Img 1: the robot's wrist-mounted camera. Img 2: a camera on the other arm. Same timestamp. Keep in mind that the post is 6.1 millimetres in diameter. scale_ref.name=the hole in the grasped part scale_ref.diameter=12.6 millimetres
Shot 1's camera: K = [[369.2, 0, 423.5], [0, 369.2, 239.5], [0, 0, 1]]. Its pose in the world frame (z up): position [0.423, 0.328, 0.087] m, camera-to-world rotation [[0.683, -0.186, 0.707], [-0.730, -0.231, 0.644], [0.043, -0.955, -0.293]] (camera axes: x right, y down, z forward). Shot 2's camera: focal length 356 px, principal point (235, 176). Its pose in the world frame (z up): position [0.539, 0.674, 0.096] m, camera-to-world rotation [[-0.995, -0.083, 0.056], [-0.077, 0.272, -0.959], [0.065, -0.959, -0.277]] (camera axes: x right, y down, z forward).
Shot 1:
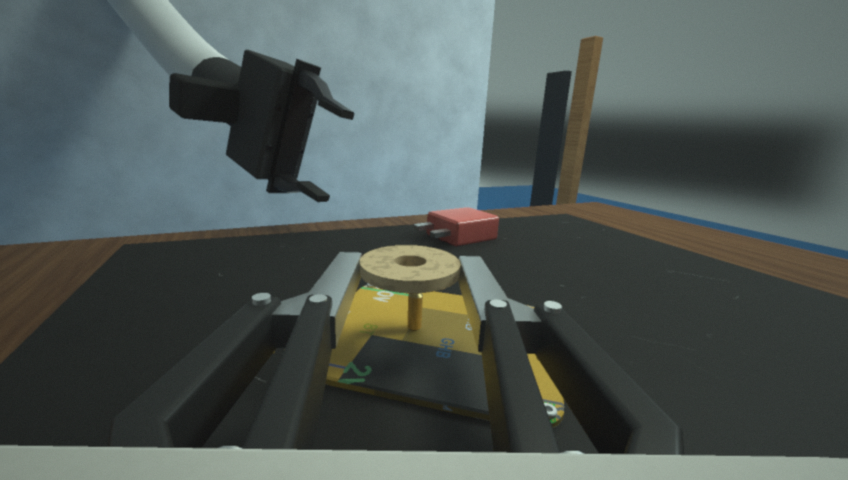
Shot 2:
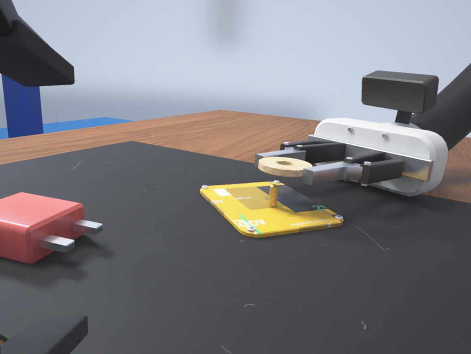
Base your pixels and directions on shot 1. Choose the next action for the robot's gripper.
Move the grasped part 3 mm right and 6 mm farther from the camera. Then push it straight on.
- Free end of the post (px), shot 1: (415, 292)
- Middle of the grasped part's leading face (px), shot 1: (410, 272)
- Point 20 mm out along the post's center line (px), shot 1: (417, 246)
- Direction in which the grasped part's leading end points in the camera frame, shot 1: [-0.04, 0.96, 0.29]
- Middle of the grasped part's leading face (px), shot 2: (284, 169)
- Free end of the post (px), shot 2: (274, 184)
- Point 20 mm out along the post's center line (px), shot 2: (277, 158)
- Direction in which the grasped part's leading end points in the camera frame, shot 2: [-0.06, 0.96, 0.28]
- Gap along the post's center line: 11 mm
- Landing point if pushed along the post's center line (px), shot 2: (283, 184)
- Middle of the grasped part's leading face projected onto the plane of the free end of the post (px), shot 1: (409, 298)
